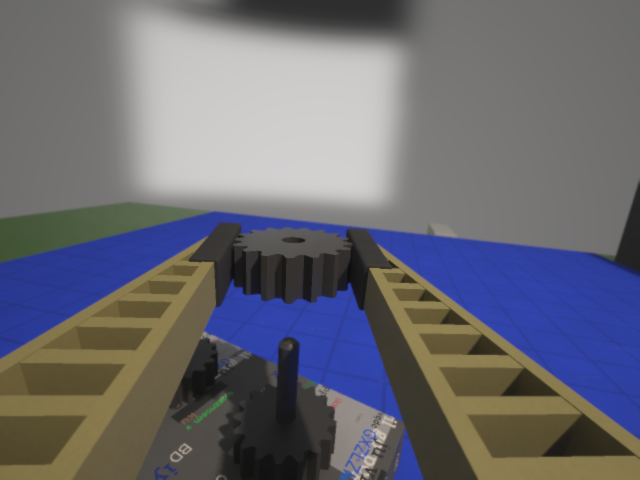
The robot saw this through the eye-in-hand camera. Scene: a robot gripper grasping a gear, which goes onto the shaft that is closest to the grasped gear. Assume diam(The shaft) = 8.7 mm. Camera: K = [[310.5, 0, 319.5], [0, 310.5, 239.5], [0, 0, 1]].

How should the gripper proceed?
It's lined up and straight, so guide it straight on.
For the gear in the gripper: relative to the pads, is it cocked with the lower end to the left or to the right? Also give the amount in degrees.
1° right
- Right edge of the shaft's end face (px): [296, 340]
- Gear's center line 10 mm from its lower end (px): [293, 253]
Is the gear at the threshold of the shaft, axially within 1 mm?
No
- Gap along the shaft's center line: 27.0 mm
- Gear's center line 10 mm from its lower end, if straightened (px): [293, 253]
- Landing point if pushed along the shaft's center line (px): [289, 340]
